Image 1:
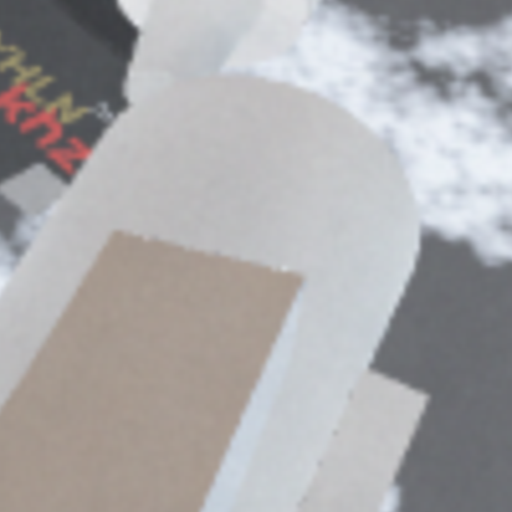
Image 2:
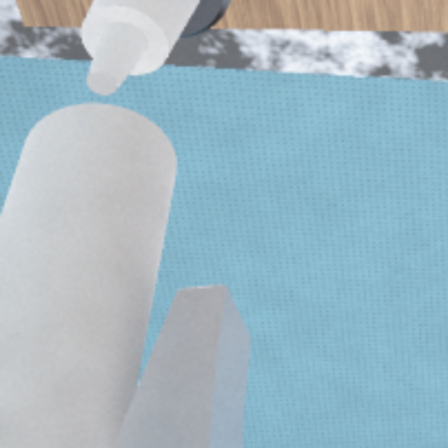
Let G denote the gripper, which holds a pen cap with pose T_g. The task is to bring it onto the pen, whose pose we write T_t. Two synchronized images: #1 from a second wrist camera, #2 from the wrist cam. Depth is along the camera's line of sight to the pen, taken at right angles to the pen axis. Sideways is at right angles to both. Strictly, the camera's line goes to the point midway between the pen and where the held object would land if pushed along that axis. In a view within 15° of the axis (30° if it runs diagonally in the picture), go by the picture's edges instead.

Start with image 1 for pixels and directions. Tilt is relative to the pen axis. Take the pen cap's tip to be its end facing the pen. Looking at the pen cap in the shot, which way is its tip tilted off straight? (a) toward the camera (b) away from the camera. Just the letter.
b

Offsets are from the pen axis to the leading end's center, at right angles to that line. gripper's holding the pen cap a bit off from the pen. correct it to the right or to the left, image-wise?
to the left

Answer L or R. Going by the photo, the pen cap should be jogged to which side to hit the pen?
L
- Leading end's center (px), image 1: [257, 209]
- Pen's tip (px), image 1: [158, 94]
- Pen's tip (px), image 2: [101, 83]
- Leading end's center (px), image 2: [101, 159]
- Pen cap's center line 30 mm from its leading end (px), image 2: [34, 420]
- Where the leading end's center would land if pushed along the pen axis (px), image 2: [116, 129]
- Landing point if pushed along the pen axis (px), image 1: [289, 139]
